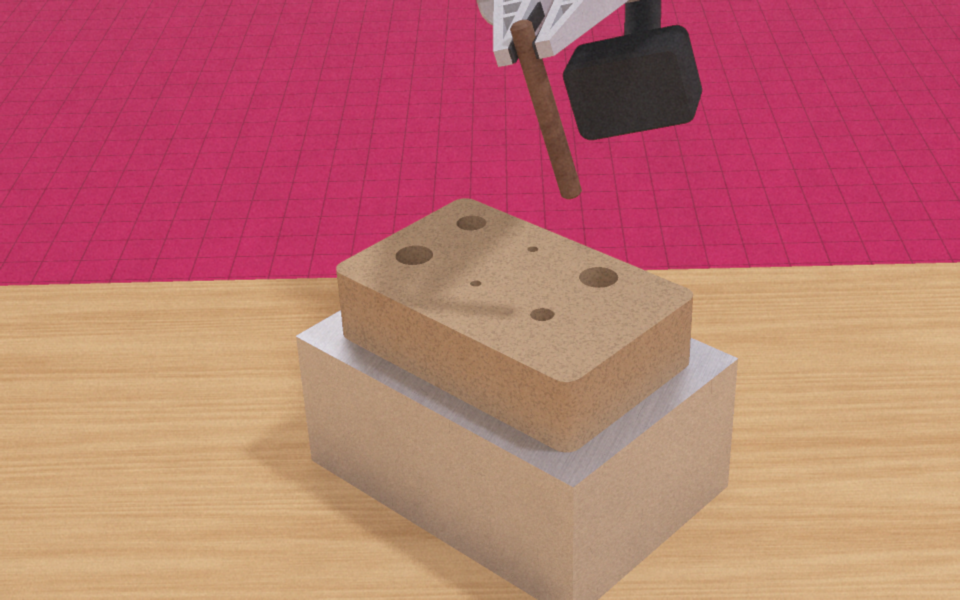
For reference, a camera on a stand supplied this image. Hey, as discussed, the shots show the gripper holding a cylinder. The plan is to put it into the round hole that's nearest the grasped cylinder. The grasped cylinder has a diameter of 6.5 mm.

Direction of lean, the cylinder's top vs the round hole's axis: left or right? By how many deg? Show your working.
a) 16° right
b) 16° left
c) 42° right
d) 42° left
Leading end at (572, 195)
50 mm back along its center line: (525, 42)
If it were straight, that would be at (572, 39)
The difference has a component of 47.0 px left
At about 3.52 px/mm, that's 47.0 / 3.52 = 13.4 mm
Its top leans asin(13.4 / 50) = 16° that way, so its leading end points right
=> b
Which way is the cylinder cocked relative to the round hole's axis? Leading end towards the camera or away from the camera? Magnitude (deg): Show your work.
If it were straight, the cylinder would be seen about 61° from end-on
It's seen about 66° from end-on
Its top leans 66 - 61 = 5° away from the camera, so its leading end points towards the camera
=> towards, 5°
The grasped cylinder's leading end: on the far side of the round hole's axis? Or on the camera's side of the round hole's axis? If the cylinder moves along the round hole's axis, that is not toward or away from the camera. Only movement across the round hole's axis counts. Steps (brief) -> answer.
Leading end at (572, 195), round hole at (542, 314)
Gap along the axis ≈ 44.2 mm
Pushed straight in, it lands at (572, 317)
Its miss has a component of 4.0 px towards the camera
Scale that way ≈ 1.72 px/mm
Offset = 4.0 / 1.72 = 2.3 mm
=> camera's side
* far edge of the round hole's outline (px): (542, 307)
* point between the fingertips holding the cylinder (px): (523, 53)
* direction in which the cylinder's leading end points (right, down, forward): [0.30, 0.84, 0.45]
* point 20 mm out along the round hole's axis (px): (541, 260)
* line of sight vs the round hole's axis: 57°
